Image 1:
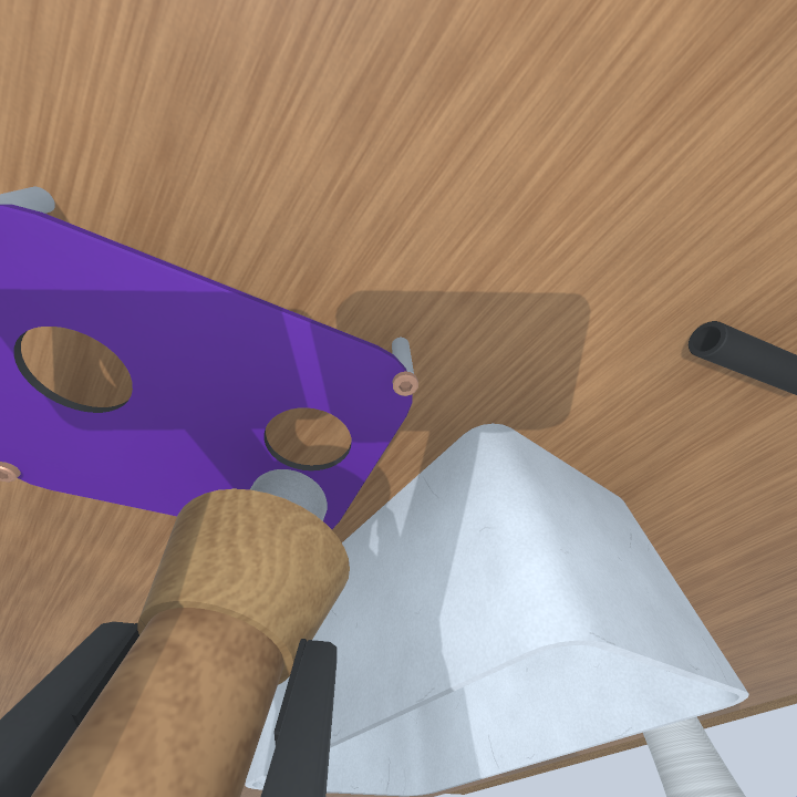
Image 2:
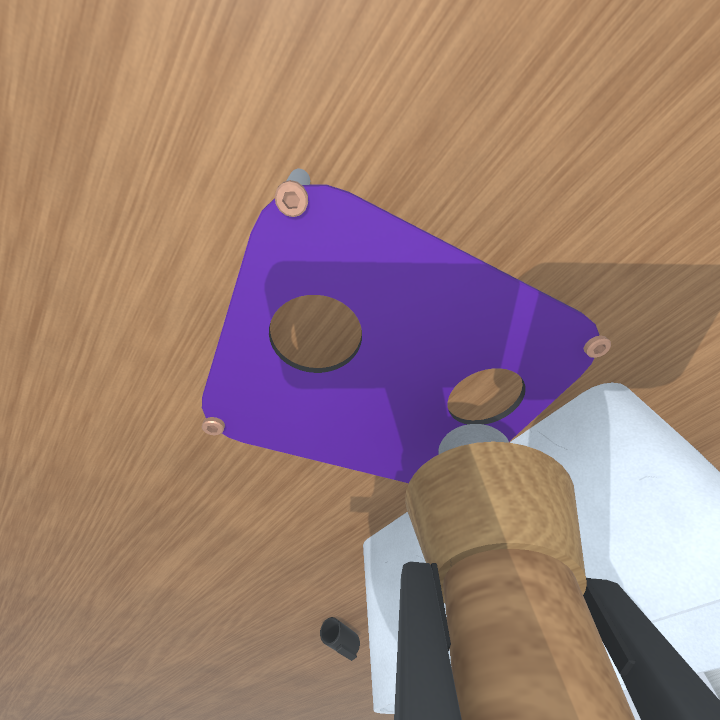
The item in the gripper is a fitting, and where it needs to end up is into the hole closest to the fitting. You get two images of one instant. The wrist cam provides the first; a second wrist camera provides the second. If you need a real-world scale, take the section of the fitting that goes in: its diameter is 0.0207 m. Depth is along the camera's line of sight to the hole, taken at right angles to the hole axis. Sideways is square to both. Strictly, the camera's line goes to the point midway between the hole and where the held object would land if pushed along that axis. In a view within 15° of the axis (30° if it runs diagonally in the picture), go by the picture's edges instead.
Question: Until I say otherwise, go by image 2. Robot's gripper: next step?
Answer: Swing the fitting's tail end 5 degrees right and 11 degrees away from the camera, pivoting on its tip. Move the fitting 9.5 mm right and 7.6 mm towards the camera. Then push it straight in.
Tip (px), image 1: [290, 497]
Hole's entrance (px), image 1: [308, 441]
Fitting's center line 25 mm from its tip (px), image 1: [249, 581]
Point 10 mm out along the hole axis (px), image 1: [303, 468]
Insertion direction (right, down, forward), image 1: [-0.06, -0.60, 0.80]
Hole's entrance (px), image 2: [486, 398]
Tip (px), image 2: [473, 449]
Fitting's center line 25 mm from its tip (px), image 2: [492, 525]
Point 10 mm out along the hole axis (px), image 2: [498, 423]
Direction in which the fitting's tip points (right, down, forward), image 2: [0.11, -0.49, 0.87]
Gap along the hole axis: 9.9 mm
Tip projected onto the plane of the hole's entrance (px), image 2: [463, 424]
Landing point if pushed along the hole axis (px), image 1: [296, 469]
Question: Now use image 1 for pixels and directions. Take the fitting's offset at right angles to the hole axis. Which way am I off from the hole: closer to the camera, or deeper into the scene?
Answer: Deeper into the scene.
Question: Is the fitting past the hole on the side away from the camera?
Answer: Yes
